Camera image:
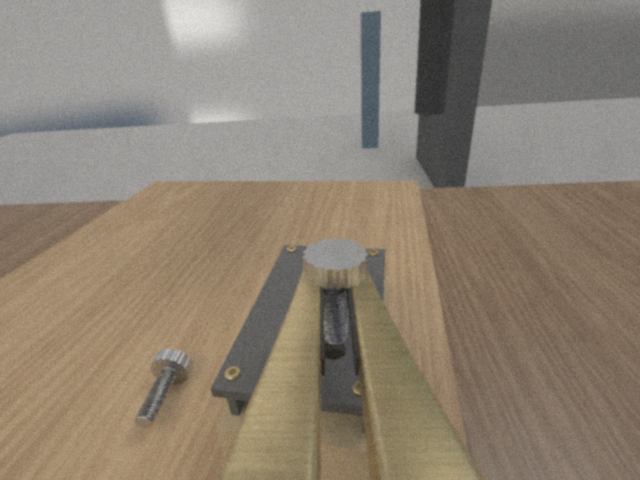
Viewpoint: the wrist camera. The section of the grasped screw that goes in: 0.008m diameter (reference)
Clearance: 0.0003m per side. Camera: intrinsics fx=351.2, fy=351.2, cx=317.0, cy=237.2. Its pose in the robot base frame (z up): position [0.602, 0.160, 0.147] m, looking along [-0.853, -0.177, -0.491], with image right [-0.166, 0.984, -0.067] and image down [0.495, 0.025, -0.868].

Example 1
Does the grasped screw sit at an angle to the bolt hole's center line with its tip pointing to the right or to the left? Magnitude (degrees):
2 degrees left
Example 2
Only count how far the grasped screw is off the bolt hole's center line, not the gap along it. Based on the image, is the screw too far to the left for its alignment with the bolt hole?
No
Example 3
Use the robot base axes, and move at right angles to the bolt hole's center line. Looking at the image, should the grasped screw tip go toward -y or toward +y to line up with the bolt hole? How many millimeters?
0.4 mm -y
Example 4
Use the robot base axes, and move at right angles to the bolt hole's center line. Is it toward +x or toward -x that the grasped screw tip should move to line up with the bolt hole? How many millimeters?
2.7 mm +x
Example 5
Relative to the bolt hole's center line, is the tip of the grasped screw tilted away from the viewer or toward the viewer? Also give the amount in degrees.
2 degrees toward
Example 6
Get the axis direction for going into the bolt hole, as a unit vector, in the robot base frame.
[0.00, 0.00, -1.00]
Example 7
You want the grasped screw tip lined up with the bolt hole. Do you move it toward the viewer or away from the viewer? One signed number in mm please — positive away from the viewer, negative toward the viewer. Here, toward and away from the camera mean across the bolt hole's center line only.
-2.6
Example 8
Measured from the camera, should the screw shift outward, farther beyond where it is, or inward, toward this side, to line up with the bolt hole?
Inward
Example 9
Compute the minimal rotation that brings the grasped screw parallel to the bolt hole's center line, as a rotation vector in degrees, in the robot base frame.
[2, 3, 0]
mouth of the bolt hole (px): [333, 349]
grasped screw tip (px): [335, 336]
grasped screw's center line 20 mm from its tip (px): [335, 288]
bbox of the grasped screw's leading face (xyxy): [324, 329, 346, 345]
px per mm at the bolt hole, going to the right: 3.0
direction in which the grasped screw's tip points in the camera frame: [0.03, 0.89, 0.45]
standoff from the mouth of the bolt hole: 3.2 mm
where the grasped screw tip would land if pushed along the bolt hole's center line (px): [335, 343]
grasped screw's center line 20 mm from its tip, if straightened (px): [332, 289]
